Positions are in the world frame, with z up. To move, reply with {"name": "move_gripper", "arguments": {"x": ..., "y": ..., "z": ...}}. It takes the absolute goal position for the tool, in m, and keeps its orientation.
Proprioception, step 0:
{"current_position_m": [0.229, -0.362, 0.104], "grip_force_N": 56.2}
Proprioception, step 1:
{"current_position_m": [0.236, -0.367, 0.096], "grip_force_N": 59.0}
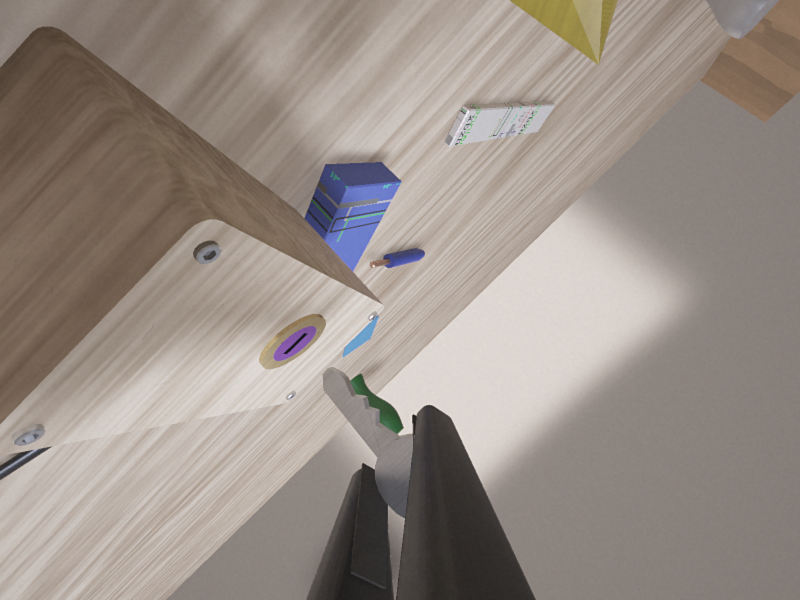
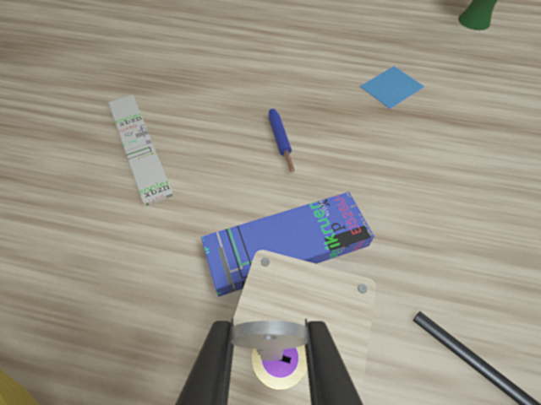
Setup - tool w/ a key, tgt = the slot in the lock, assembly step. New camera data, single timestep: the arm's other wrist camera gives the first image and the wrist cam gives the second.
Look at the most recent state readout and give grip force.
59.0 N
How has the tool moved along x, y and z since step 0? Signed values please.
[0.007, -0.005, -0.008]
